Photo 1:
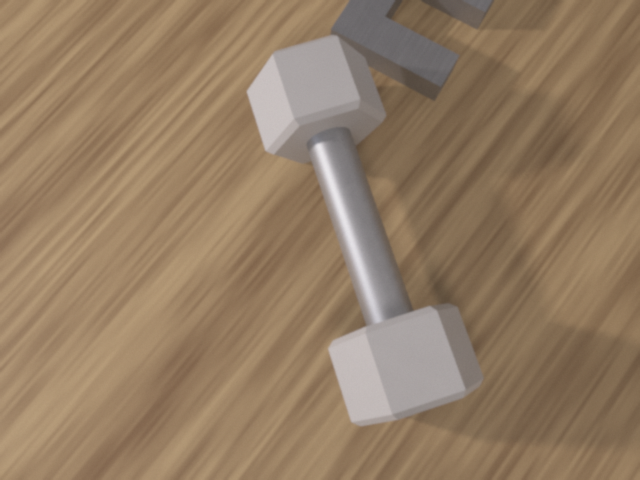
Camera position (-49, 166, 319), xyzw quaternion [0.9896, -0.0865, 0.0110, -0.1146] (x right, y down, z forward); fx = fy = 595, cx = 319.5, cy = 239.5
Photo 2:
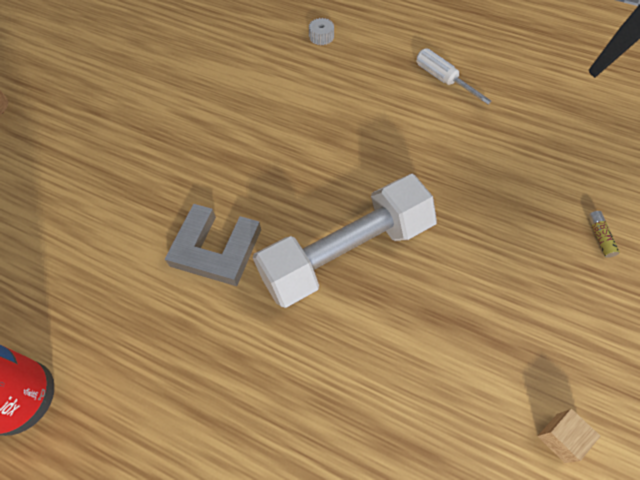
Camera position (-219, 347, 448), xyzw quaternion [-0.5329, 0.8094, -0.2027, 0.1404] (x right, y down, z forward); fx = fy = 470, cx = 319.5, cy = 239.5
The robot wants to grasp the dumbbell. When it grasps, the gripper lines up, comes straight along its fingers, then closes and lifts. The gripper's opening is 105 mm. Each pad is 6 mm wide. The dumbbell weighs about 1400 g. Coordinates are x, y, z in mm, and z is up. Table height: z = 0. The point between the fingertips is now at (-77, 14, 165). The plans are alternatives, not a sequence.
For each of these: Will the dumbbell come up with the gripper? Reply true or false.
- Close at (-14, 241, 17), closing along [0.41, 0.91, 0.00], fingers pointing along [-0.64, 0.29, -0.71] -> false
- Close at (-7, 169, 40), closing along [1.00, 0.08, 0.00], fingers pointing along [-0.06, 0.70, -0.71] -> false
